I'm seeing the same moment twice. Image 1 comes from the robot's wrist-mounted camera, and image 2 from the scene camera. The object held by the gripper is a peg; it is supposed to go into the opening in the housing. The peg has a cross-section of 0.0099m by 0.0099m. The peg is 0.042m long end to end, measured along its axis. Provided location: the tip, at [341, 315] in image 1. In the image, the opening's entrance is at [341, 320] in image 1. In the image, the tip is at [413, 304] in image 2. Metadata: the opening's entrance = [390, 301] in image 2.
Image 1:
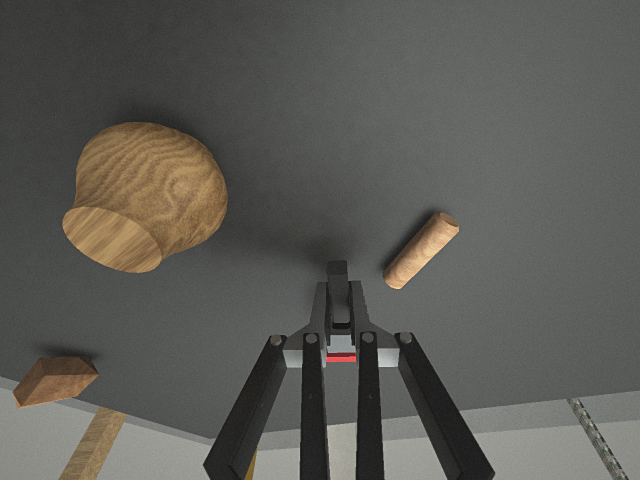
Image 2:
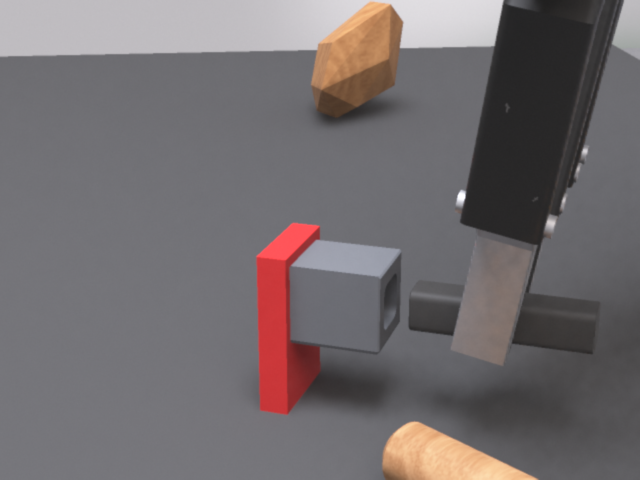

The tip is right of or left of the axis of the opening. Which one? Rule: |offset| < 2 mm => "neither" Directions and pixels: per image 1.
neither
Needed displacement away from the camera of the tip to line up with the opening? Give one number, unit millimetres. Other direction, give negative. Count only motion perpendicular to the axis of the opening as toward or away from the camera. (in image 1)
0.0
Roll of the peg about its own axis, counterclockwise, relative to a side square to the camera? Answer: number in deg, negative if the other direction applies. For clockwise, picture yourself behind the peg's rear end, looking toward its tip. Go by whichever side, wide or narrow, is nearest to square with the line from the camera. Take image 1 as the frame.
-3
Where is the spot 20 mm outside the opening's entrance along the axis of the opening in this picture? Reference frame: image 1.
[339, 301]
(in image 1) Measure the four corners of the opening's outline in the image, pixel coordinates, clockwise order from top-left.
[331, 312], [350, 312], [351, 329], [331, 329]
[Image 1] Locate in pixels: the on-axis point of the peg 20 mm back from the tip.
[339, 294]
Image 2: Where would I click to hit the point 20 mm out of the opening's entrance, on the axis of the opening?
[475, 312]
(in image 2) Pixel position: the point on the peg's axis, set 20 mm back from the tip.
[499, 315]
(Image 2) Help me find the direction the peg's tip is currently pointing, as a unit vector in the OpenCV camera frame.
[-0.95, -0.11, 0.30]
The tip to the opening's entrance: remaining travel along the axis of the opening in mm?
5.7 mm
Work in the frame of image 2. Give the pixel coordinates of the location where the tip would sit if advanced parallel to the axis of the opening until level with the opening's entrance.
[390, 301]
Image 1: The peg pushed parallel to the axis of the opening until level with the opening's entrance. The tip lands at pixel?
[341, 320]
